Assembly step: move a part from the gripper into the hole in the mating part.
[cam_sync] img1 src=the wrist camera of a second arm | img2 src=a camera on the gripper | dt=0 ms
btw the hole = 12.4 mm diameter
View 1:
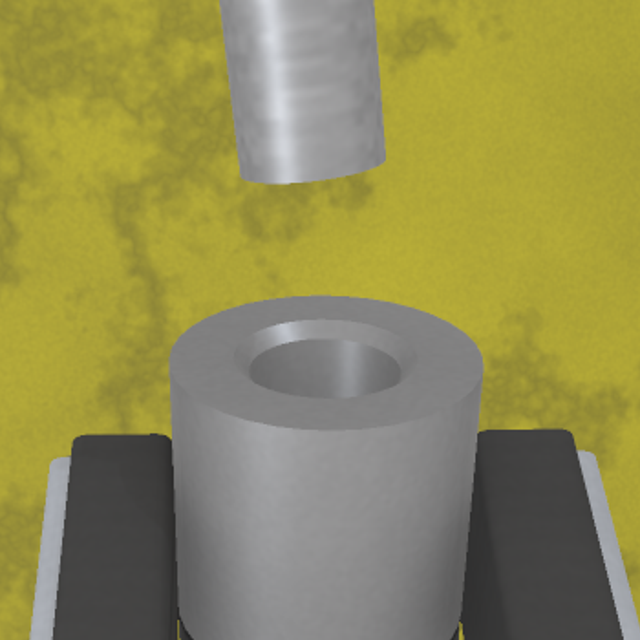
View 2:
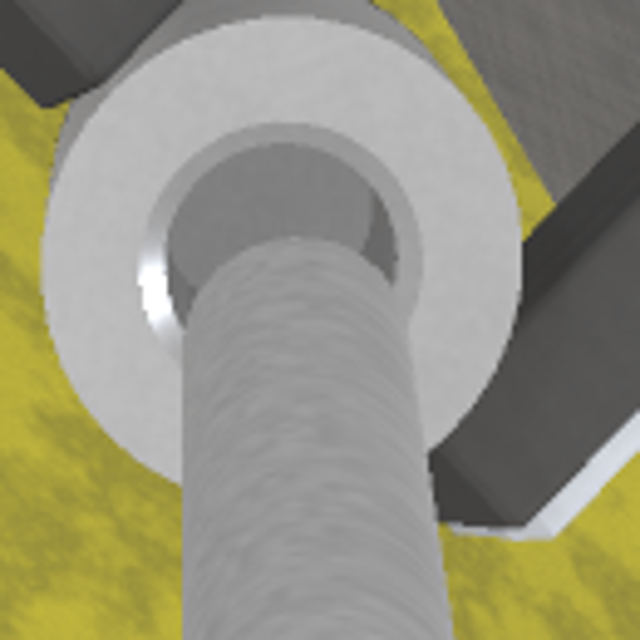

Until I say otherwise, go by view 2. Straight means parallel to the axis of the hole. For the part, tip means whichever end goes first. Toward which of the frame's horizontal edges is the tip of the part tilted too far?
Toward the top edge
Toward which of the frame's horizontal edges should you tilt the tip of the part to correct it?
Toward the bottom edge
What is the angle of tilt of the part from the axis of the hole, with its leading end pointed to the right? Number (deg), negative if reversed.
1
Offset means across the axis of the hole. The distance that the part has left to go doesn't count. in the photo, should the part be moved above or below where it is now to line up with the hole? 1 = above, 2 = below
1
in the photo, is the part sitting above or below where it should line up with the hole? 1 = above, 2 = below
2
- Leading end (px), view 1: (312, 166)
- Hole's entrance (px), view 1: (325, 356)
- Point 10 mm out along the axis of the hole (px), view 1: (328, 238)
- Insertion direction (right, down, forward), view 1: [0.01, 0.85, 0.53]
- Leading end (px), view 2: (295, 348)
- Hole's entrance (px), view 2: (281, 267)
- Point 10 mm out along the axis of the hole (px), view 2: (289, 297)
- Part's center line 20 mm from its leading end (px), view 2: (306, 500)
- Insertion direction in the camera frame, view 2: [0.03, -0.37, 0.93]
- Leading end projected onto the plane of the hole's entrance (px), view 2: (283, 298)
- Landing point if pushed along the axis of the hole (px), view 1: (309, 351)
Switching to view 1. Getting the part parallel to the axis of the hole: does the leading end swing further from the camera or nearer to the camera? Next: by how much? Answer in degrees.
Further, 7°
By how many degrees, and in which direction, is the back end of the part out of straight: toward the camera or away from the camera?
7°, away from the camera
